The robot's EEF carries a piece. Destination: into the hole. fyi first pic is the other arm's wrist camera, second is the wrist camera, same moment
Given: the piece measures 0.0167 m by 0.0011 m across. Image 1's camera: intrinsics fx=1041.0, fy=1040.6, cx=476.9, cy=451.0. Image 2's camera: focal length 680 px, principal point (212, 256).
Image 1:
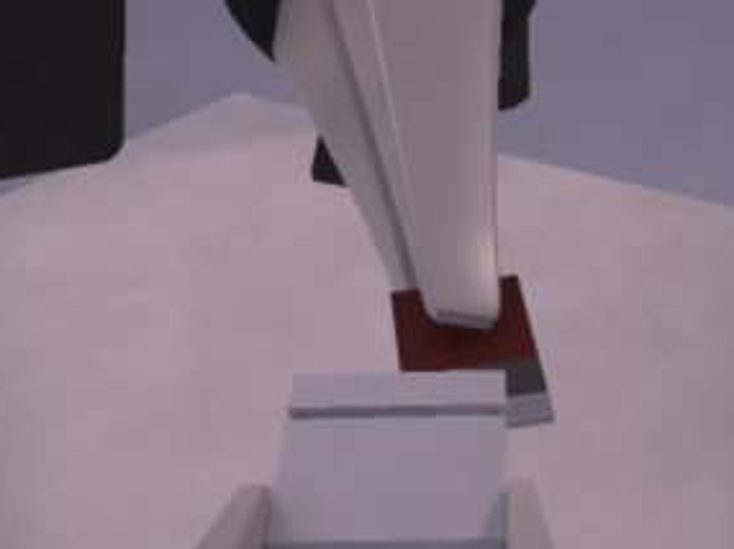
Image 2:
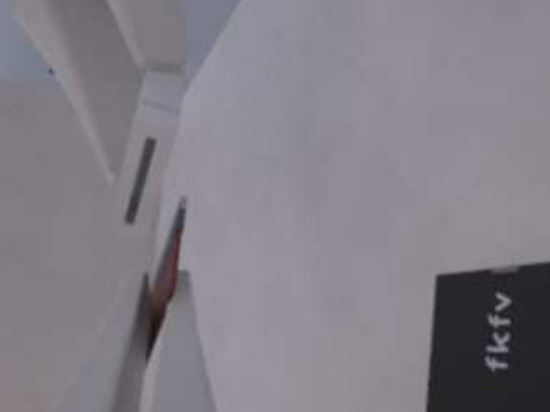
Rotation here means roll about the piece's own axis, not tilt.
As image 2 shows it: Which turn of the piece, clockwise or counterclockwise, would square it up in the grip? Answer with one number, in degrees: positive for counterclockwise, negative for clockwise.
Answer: 22
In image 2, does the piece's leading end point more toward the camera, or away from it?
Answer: away
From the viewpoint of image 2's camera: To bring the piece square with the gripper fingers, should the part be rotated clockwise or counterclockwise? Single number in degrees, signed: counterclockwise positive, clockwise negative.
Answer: 22
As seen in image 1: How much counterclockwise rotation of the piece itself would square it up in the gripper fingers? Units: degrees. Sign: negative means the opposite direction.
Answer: -22
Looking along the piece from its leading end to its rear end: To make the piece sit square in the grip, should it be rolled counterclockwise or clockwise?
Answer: clockwise
